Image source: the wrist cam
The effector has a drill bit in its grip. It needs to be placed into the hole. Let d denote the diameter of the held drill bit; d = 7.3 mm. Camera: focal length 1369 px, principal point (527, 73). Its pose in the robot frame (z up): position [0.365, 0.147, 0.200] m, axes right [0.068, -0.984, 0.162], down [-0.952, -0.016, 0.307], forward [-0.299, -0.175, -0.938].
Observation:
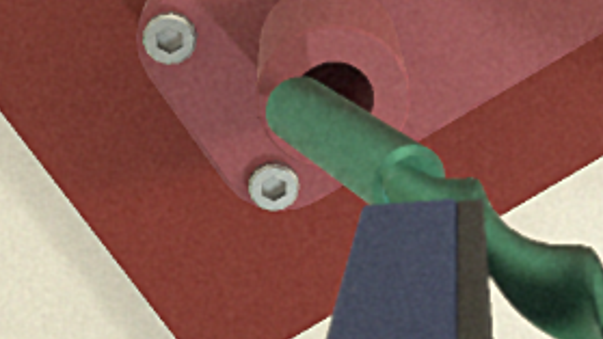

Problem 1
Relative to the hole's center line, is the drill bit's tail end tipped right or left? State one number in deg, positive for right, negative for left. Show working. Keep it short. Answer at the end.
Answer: Leading end at (295, 107)
50 mm back along its center line: (518, 256)
If it were straight, that would be at (297, 325)
The difference has a component of 225.6 px right
At about 12.96 px/mm, that's 225.6 / 12.96 = 17.4 mm
Its tail end leans asin(17.4 / 50) = 20° that way, so its leading end points left
Answer: 20
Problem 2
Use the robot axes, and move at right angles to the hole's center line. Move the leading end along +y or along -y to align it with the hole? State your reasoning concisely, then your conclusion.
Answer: Move right ≈ 4.3 mm, along [0.07, -1.00, 0.00]
Move farther from the camera ≈ 0.8 mm, along [-1.00, -0.07, 0.00]
y: 4.3 × -1.0 + 0.8 × -0.07 = -4.4 mm
Answer: -y
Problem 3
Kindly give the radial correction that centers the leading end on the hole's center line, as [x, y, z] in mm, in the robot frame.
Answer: [-0.5, -4.3, 0.0]
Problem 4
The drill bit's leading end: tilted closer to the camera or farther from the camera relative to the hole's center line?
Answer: Farther
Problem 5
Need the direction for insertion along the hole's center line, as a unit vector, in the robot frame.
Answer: [0.00, 0.00, -1.00]
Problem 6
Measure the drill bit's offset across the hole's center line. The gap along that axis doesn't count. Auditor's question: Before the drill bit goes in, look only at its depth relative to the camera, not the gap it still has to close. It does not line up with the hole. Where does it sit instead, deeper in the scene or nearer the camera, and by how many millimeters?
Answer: Nearer the camera, 0.8 mm
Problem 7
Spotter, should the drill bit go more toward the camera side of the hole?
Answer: No
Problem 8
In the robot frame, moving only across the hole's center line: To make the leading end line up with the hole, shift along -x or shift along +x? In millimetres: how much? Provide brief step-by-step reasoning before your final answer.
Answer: Move right ≈ 4.3 mm, along [0.07, -1.00, 0.00]
Move farther from the camera ≈ 0.8 mm, along [-1.00, -0.07, 0.00]
x: 4.3 × 0.07 + 0.8 × -1.0 = -0.5 mm
Answer: 0.5 mm -x
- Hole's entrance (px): (334, 99)
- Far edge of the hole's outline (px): (335, 137)
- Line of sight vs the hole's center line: 19 deg
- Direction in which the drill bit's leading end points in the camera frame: [-0.49, -0.22, 0.84]
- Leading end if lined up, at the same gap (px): (335, 111)
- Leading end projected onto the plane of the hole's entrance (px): (295, 95)
